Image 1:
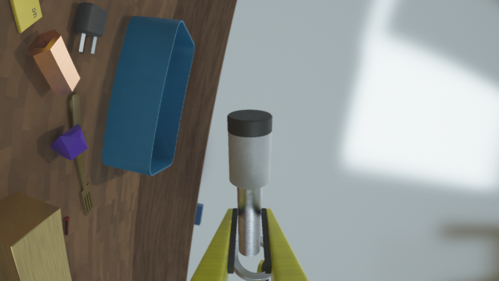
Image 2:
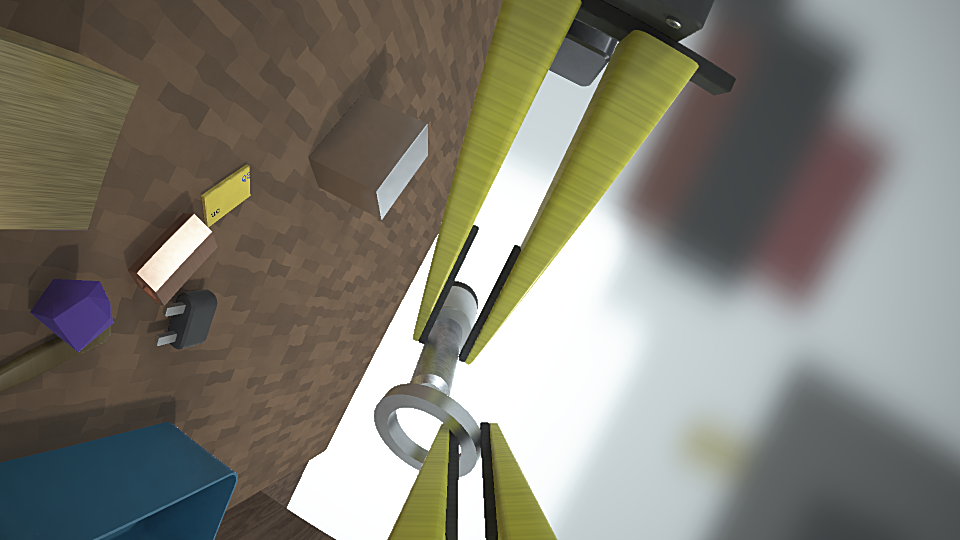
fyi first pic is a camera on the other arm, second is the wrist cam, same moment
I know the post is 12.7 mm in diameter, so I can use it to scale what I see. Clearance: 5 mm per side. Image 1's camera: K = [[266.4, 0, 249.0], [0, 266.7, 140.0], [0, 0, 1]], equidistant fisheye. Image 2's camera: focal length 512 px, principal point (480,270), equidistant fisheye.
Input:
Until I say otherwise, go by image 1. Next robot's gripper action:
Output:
Swing the grasped component's back end 13 degrees right and 20 degrees closer to the camera, pivoting on its leading end. Move the grasped component 4 mm left and 4 mm closer to the camera. Then guide it straight on.

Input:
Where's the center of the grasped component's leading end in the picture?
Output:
(255,256)

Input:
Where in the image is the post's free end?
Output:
(249,251)

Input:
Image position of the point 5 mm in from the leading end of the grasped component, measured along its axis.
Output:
(254,259)

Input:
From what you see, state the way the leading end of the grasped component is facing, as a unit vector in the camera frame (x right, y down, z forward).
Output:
[0.22, -0.74, -0.64]

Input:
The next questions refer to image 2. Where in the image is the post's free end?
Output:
(427,396)

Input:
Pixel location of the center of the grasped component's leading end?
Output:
(431,426)

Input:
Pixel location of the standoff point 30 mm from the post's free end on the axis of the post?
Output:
(410,456)

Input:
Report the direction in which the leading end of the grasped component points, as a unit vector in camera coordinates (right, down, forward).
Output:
[0.38, -0.45, 0.80]

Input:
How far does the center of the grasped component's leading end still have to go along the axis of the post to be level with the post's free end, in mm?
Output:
8 mm

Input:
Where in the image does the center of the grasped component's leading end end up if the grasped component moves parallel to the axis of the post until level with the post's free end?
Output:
(435,412)

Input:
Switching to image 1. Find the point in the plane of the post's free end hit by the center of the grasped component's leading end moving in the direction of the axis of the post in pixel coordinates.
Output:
(256,247)

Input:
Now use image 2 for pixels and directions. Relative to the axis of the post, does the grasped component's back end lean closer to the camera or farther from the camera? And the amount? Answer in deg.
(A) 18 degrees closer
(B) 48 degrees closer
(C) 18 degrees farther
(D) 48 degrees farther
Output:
C
